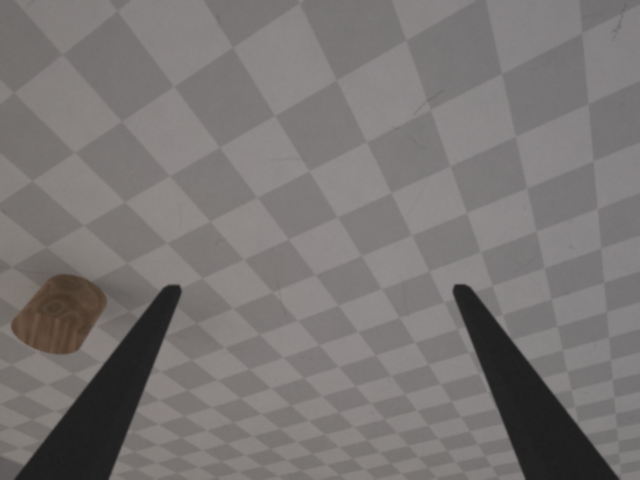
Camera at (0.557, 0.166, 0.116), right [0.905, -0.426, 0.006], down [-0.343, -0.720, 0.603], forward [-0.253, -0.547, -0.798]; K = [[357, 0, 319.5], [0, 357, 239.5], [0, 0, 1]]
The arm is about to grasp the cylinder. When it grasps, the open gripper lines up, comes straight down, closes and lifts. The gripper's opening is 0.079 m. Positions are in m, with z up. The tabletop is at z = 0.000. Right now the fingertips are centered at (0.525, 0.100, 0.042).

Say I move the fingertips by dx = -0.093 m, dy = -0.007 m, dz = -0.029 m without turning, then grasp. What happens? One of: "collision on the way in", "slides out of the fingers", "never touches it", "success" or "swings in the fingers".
collision on the way in

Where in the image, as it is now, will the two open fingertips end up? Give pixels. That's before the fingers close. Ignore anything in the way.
(38, 316) and (222, 316)

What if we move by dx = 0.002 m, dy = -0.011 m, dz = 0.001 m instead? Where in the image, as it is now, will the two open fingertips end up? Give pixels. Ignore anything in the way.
(208, 310) and (468, 310)

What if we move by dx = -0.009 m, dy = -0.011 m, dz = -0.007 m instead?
(187, 301) and (427, 301)

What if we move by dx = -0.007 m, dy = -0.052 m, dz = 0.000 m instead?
(255, 383) and (466, 382)

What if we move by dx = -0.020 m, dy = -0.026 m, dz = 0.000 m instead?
(183, 354) and (412, 354)
